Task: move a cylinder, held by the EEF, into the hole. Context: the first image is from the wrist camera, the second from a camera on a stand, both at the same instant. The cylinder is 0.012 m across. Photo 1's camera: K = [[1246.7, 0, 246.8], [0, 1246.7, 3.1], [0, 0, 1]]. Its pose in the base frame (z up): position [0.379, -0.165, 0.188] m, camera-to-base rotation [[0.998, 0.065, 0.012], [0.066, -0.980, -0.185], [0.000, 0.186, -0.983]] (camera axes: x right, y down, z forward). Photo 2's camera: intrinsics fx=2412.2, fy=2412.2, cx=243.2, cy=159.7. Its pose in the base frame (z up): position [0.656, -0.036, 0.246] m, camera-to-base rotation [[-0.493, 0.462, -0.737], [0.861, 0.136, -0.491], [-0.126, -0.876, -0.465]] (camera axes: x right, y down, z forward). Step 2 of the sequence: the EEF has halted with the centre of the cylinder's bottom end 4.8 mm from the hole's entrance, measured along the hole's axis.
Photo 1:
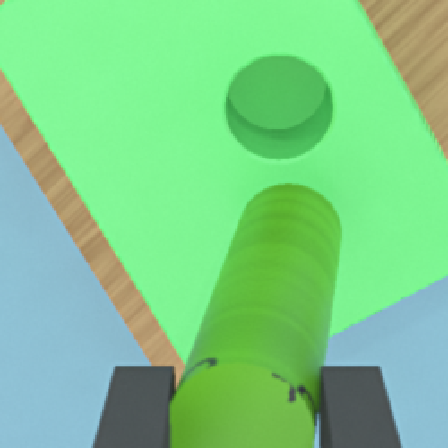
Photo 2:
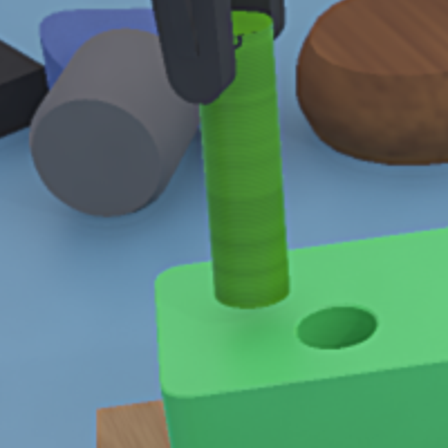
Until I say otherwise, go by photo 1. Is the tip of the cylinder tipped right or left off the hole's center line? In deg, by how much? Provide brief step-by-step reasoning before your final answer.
Tip at [290, 233]
30 mm back along its center line: [260, 351]
If it were straight, that would be at [301, 354]
The difference has a component of 40.5 px left
At about 11.0 px/mm, that's 40.5 / 11.0 = 3.7 mm
Its rear end leans asin(3.7 / 30) = 7° that way, so its tip points right
So: 7° right

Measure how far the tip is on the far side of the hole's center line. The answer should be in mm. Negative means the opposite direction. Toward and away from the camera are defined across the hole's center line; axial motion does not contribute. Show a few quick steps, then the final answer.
Photo 1: tip at [290, 233], hole at [279, 108]
Photo 2: tip at [252, 292], hole at [336, 325]
Let g be the gap along the axis, d the offset away from photo 1's camera, and s the offset to the right in photo 1
s ≈ 0.0 mm
In photo 1 it looks 14.2 mm out along the axis: 0.27 g + 0.96 d = 14.2
In photo 2 it looks 6.8 mm out along the axis: 0.85 g + 0.2 d - 0.49 s = 6.8
Solving: g = 4.8 mm, d = 13.4 mm
So: 13.4

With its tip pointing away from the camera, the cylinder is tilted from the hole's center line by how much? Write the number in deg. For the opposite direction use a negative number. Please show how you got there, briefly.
Tip at [290, 233]
30 mm back along its center line: [260, 351]
If it were straight, that would be at [301, 354]
The difference has a component of 4.7 px towards the camera
At about 10.24 px/mm, that's 4.7 / 10.24 = 0.5 mm
Its rear end leans asin(0.5 / 30) = 1° that way, so its tip points away from the camera
So: 1
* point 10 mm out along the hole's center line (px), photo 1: [281, 133]
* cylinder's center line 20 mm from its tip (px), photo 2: [243, 174]
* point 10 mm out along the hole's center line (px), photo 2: [329, 270]
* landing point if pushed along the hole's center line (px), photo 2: [256, 318]
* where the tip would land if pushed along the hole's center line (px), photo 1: [288, 218]

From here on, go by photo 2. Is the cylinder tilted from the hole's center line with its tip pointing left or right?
left

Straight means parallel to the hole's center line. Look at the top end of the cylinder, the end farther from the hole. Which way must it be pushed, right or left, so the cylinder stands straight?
Left
